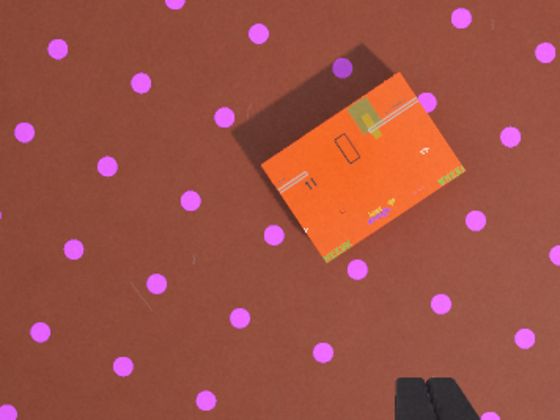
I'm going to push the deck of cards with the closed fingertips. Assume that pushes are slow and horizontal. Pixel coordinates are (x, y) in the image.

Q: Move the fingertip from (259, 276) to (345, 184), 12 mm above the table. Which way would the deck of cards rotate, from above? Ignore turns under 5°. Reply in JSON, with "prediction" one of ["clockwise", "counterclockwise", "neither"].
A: {"prediction": "neither"}
